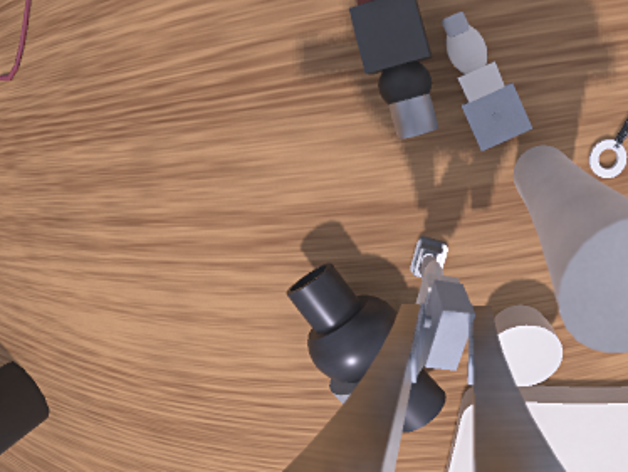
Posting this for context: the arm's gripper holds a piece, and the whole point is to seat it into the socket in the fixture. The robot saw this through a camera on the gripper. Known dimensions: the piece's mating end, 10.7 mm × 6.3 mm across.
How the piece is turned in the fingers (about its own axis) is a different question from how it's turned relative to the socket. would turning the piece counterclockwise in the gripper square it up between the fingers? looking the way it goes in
yes
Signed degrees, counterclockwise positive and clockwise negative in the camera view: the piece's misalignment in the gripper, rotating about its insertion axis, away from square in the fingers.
-15°
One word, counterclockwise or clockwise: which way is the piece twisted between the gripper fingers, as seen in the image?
clockwise
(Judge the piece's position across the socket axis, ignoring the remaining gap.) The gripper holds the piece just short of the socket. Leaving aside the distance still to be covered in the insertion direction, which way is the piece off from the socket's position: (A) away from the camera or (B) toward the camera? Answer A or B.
B
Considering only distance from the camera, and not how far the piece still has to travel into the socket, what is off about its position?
It is too close to the camera
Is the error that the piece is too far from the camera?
No
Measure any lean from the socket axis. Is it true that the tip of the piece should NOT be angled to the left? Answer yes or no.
yes
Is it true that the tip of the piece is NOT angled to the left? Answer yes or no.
no
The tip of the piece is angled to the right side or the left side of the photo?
It is angled to the left side.
